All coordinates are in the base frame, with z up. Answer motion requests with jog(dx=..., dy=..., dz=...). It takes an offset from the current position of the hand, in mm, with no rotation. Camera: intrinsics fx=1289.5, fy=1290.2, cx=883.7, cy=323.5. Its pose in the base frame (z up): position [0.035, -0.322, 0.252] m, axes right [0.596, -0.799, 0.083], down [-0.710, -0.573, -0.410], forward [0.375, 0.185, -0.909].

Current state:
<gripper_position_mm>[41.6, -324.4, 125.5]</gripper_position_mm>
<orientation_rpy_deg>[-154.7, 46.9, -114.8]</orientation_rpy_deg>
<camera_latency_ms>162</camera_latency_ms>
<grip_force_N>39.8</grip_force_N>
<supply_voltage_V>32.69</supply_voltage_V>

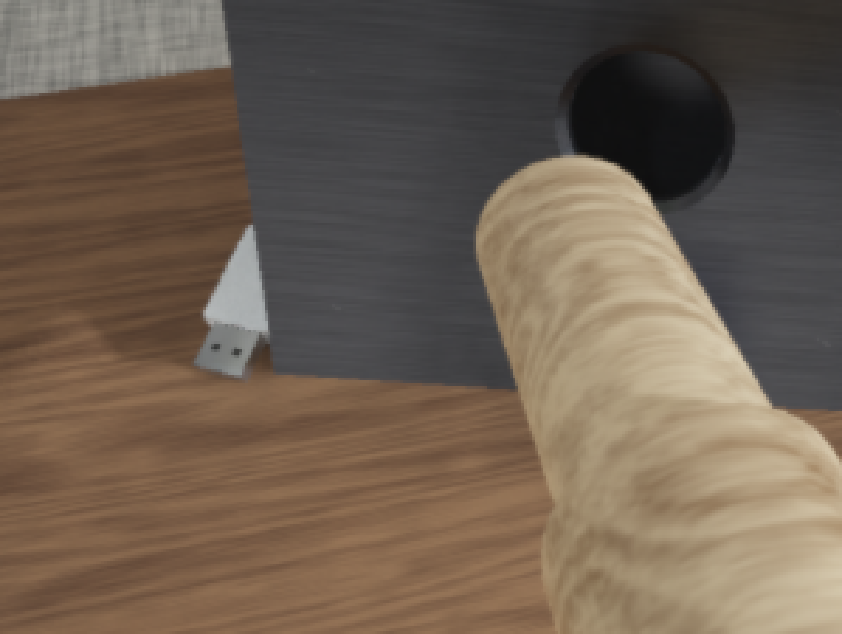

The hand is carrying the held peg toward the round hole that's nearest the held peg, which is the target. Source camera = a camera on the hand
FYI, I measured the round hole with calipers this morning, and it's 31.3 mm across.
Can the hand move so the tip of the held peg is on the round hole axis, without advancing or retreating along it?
jog(dx=4.5, dy=-3.6, dz=2.1)
